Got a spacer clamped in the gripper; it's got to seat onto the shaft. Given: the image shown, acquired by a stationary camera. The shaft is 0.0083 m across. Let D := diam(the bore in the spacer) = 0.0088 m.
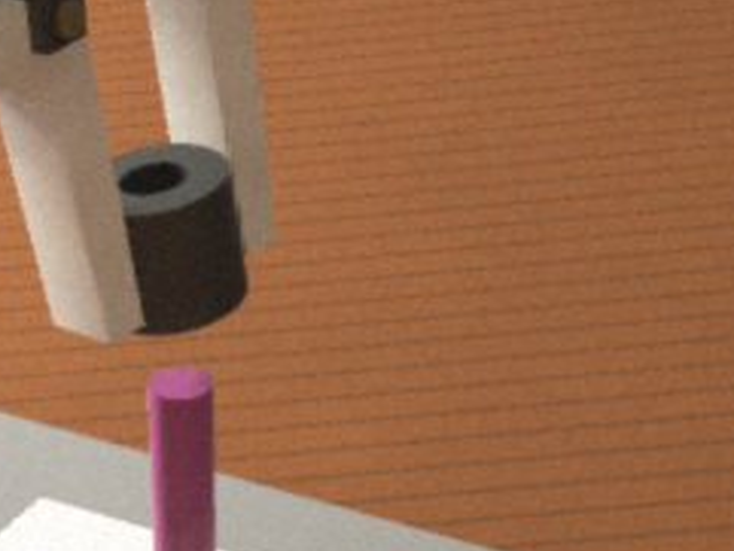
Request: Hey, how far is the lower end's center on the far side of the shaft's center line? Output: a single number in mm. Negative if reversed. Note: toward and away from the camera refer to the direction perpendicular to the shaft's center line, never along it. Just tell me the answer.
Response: +6.1

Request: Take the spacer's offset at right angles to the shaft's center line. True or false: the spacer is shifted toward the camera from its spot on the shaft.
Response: False

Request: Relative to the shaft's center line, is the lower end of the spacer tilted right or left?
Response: right

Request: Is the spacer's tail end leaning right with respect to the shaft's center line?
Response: no
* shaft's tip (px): [180, 382]
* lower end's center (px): [175, 299]
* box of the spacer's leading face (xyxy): [102, 262, 248, 337]
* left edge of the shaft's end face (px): [147, 383]
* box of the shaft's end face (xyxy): [148, 366, 213, 399]
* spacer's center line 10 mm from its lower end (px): [162, 229]
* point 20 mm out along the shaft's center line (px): [177, 240]
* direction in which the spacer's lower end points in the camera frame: [0.22, 0.81, 0.54]
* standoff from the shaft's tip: 8.7 mm
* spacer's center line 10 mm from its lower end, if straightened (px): [173, 228]
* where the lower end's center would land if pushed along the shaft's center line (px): [176, 358]
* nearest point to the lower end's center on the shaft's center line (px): [179, 322]
